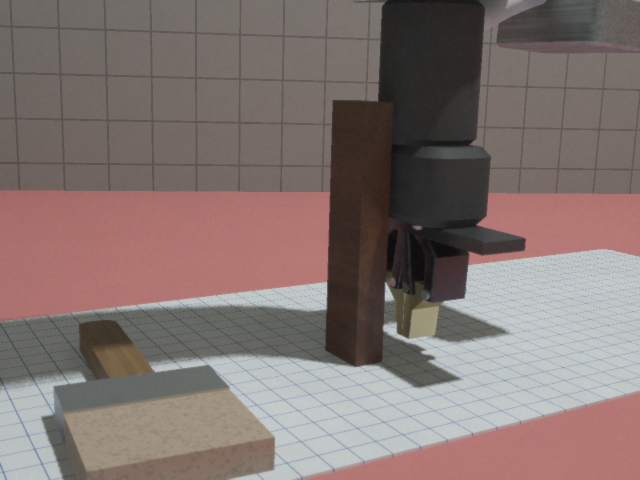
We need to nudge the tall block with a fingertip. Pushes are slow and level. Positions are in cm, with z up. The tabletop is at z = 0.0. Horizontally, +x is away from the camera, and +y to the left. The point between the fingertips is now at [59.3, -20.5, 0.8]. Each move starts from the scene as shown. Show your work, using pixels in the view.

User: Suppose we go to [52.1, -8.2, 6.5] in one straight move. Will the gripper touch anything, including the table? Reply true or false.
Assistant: Path of the gripper's tip: [415, 334] to [128, 243]
Height above the table: 0.8 cm to 6.5 cm
After 0.1 cm, the body of the gripper hits the tall block at [382, 131].
Answer: true

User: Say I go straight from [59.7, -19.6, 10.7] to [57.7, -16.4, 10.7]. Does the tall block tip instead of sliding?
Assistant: Center of mass: [357, 232]
Path: [407, 131] to [341, 133]
The push is 10.7 cm up, and the edge of the base is 0.8 cm past the center of mass.
Tipping takes table friction over about 0.1, and most tables have more.
Answer: Yes.
